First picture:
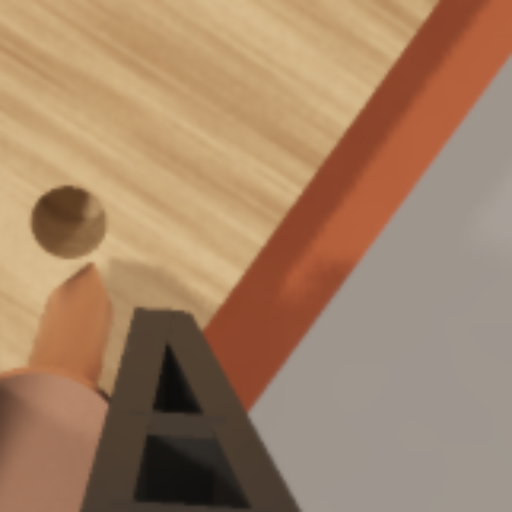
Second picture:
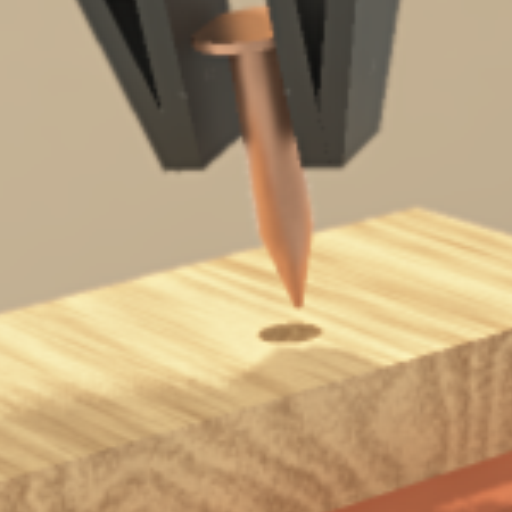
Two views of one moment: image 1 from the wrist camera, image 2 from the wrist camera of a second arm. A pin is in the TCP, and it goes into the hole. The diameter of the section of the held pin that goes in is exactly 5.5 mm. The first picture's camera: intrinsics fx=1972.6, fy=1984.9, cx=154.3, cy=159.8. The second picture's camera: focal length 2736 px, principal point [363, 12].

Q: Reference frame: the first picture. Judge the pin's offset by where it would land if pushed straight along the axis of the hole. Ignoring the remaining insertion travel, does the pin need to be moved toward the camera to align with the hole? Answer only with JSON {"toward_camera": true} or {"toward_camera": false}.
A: {"toward_camera": true}
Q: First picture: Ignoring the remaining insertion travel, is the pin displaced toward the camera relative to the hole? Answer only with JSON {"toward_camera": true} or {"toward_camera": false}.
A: {"toward_camera": false}
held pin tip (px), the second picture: [298, 306]
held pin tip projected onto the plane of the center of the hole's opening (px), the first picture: [93, 251]
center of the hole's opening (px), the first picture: [68, 222]
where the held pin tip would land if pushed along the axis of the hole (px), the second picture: [300, 342]
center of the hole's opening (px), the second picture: [289, 333]
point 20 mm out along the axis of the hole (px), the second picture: [279, 136]
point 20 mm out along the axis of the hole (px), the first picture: [52, 311]
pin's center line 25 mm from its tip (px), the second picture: [259, 62]
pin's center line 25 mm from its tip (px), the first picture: [49, 422]
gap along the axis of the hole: 4 mm
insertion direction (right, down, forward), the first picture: [0.02, -0.30, 0.95]
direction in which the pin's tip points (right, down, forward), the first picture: [0.09, -0.39, 0.92]
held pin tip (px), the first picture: [91, 266]
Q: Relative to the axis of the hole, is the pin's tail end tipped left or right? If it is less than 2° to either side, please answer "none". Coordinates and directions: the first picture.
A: left
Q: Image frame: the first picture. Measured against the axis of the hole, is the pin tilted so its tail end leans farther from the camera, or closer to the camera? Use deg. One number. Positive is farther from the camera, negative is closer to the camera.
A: 6.2
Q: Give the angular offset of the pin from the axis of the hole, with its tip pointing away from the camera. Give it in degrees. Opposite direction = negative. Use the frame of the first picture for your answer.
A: -6.2
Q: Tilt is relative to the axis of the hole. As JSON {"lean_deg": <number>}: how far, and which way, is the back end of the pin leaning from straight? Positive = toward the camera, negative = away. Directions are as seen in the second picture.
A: {"lean_deg": 3.8}
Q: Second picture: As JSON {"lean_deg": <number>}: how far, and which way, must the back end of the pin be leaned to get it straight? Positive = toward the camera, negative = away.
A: {"lean_deg": -3.8}
